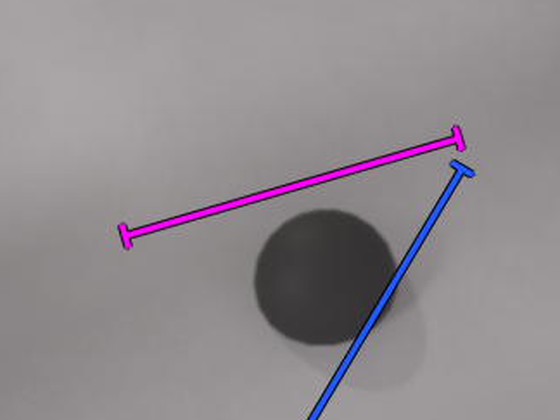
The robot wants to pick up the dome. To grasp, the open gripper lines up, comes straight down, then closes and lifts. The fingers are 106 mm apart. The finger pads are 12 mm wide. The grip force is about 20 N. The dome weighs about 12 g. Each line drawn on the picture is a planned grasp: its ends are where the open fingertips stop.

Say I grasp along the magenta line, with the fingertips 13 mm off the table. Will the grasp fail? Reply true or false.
true
